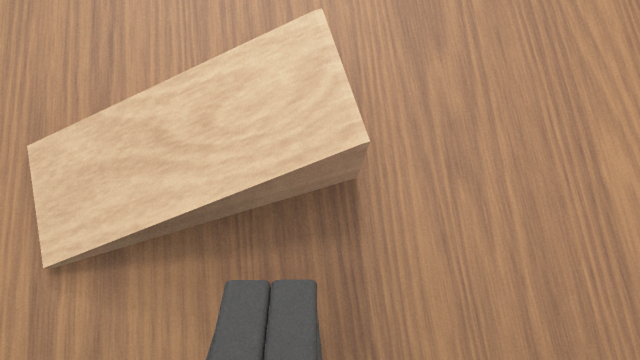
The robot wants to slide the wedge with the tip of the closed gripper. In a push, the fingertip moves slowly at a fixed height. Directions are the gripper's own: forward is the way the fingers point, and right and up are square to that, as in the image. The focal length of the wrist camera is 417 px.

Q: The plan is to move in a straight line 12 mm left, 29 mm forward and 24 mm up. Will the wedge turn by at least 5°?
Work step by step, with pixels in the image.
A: The push goes from (273, 307) to (228, 152).
In the image, it goes mostly up.
The center of mass is at (227, 139). Projected to the push's height, it's at (224, 134).
The push's line passes through the center of mass.
Pushing up, through the center of mass, slides it with almost no turn.
Answer: No
